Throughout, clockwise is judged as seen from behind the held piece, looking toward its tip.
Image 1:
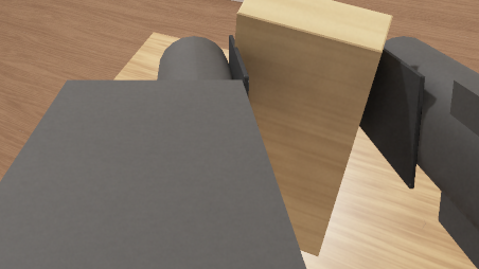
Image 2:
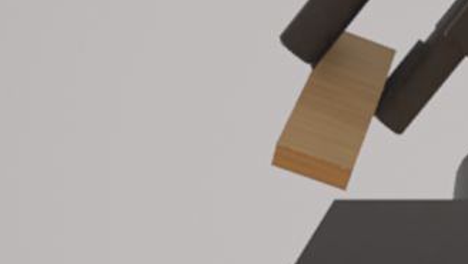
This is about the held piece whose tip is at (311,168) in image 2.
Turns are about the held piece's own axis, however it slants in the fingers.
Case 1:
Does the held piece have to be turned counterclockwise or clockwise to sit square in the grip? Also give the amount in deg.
23 degrees counterclockwise

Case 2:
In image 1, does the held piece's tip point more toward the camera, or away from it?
away

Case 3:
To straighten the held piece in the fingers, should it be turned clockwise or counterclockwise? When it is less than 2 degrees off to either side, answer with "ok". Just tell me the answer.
counterclockwise
